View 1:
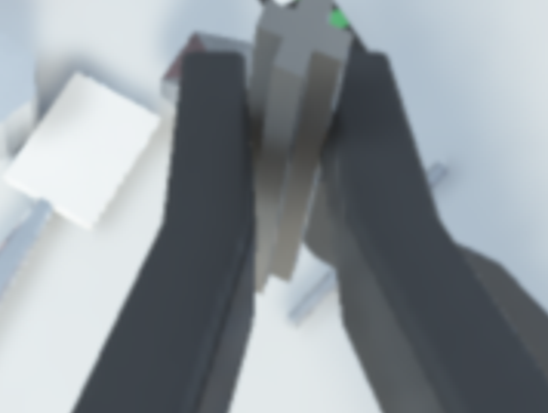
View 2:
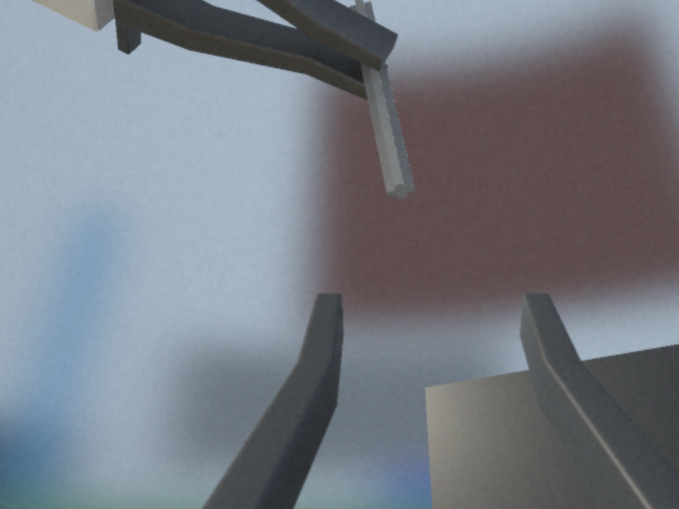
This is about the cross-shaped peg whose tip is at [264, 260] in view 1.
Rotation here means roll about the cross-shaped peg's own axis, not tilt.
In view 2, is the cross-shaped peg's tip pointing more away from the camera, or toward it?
Toward
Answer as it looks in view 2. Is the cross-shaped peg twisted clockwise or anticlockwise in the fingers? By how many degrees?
Anticlockwise, 23 deg
